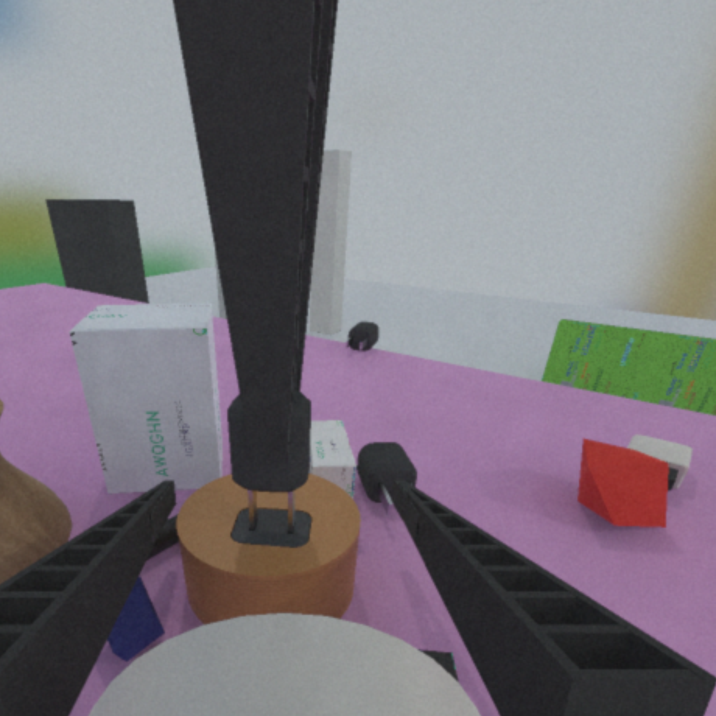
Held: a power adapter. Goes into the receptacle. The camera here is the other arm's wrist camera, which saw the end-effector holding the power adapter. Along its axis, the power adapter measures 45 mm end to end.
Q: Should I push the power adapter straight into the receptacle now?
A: Yes. It's lined up and straight, so slide it straight in.
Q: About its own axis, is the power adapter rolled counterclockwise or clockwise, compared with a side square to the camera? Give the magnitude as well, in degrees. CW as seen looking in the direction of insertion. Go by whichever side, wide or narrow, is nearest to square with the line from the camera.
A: Clockwise, 9°
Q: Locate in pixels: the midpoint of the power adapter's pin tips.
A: [272, 525]
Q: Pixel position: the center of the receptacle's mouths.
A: [272, 526]
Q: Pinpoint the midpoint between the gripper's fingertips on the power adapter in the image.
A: [276, 438]
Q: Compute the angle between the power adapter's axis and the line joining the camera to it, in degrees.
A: 53°
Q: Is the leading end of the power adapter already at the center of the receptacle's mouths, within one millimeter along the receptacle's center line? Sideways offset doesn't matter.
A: Yes
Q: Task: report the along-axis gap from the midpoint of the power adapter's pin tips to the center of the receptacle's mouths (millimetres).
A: 0.2 mm
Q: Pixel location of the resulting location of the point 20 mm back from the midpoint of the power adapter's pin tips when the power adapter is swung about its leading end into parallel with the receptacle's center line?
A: [271, 473]
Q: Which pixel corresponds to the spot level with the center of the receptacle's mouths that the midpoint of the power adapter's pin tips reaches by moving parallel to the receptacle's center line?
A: [272, 526]
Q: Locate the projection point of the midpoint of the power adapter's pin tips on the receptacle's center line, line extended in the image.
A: [272, 525]
